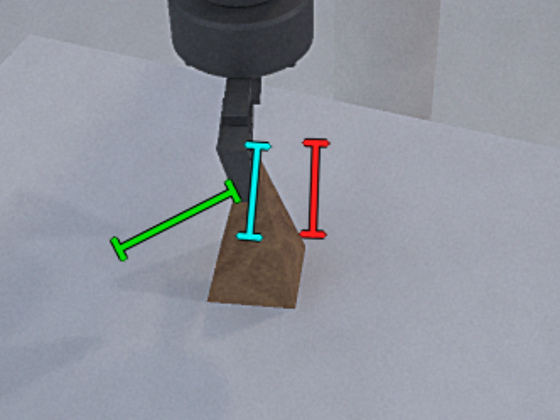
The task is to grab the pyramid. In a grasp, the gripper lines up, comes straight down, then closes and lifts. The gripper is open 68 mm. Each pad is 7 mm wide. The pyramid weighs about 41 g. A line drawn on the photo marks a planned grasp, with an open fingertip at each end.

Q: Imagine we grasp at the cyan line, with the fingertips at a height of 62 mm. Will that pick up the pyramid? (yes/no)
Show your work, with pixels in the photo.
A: Open fingertips: (249, 236) and (257, 145)
Way in: clear.
The fingers overlap it by 21 mm from their tips.
Width at the pads: 16 mm
Once gripped, the pads press on it about 15° from head-on.
Weight: about 41 g
Center of mass: (255, 242), 1 mm horizontally from the middle of where it's gripped
The pads can hold that.
Answer: yes
